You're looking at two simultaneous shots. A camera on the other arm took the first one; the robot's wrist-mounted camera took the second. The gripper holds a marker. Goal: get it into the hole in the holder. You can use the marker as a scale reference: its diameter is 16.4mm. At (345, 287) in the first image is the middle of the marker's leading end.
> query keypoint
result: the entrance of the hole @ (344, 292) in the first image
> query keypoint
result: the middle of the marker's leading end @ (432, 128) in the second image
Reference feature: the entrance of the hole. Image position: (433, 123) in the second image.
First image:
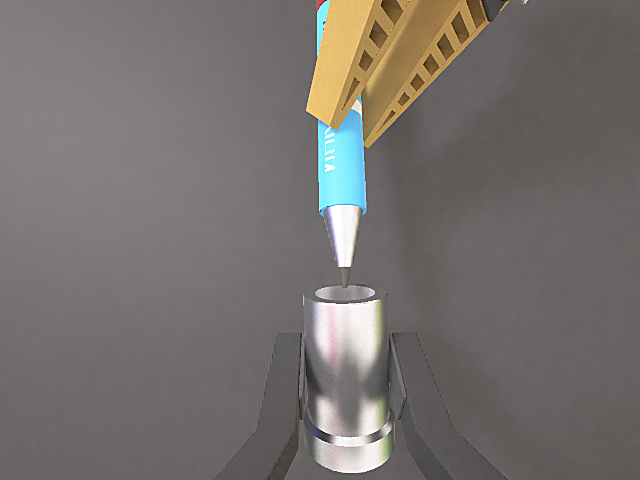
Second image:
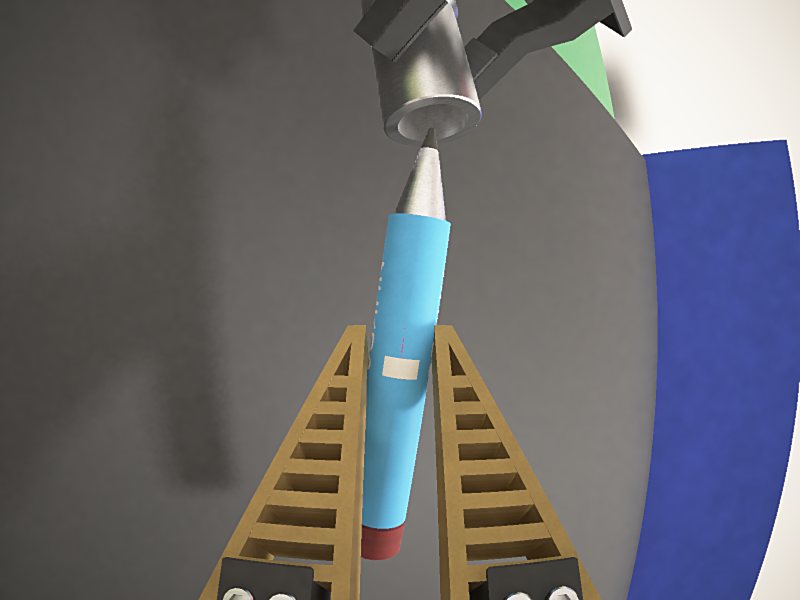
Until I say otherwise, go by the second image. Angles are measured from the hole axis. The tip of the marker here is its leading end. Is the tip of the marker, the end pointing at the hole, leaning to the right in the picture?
Yes
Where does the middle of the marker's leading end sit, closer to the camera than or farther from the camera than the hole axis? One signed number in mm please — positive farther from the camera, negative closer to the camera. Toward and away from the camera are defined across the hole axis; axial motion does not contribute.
0
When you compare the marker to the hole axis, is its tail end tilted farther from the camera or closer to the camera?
Farther
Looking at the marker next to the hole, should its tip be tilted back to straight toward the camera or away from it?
Its tip should be tilted back away from the camera.
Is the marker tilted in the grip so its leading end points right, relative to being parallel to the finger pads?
Yes
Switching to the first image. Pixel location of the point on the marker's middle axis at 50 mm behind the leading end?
(340, 148)
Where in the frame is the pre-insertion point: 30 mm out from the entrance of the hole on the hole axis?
(341, 199)
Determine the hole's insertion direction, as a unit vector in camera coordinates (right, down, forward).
[0.04, 1.00, 0.08]
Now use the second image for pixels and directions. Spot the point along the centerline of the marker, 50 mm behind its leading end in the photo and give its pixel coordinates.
(406, 311)
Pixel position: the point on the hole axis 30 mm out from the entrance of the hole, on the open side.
(452, 225)
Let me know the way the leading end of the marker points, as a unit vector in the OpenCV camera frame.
[0.14, -0.99, -0.04]
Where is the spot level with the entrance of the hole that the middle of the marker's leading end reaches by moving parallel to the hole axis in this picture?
(431, 124)
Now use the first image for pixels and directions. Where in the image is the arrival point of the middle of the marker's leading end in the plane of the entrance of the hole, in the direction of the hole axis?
(345, 291)
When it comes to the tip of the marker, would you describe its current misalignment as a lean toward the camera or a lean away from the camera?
Toward
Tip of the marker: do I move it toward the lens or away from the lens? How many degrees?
Away from the lens, 19°
